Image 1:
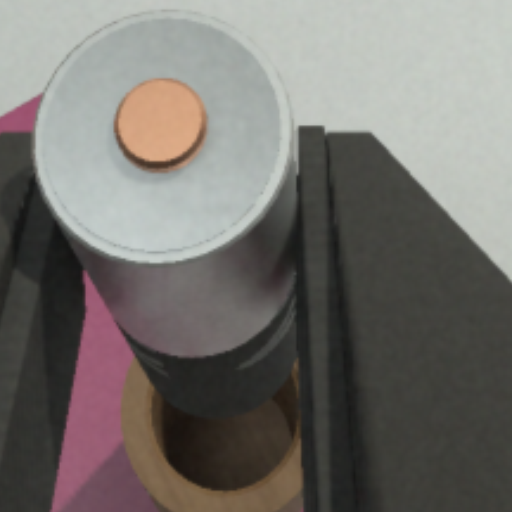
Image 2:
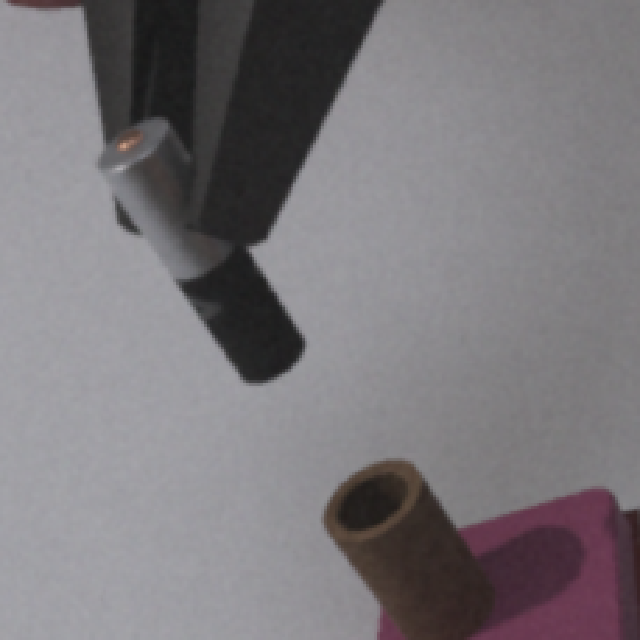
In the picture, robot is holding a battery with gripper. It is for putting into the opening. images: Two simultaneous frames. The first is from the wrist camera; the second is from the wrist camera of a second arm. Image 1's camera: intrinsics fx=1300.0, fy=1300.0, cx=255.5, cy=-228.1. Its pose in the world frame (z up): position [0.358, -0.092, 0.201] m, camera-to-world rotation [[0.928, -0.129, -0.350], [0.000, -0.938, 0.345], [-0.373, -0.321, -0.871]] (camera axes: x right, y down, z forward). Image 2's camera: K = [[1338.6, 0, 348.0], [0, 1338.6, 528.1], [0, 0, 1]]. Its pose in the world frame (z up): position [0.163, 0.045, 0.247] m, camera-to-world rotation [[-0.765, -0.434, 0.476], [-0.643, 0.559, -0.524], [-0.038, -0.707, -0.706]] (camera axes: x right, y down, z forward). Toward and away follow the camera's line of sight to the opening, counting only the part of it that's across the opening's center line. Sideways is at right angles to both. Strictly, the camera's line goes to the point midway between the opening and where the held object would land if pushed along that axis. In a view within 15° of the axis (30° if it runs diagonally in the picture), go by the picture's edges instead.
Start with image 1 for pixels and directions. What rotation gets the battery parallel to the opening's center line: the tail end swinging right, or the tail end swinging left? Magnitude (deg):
Right, 2 deg
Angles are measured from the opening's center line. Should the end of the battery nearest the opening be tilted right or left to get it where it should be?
left
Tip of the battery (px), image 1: (218, 327)
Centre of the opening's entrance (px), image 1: (224, 406)
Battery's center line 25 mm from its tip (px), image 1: (196, 250)
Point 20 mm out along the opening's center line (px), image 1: (220, 372)
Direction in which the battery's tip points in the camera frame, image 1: [0.04, 0.57, 0.82]
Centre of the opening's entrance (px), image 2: (371, 499)
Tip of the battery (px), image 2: (273, 359)
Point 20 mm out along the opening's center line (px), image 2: (325, 433)
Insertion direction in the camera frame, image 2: [0.47, 0.65, 0.59]
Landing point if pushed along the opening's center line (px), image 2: (371, 499)
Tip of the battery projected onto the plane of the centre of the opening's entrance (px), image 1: (227, 407)
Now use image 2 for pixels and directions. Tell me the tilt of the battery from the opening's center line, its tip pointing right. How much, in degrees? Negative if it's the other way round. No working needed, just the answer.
-1
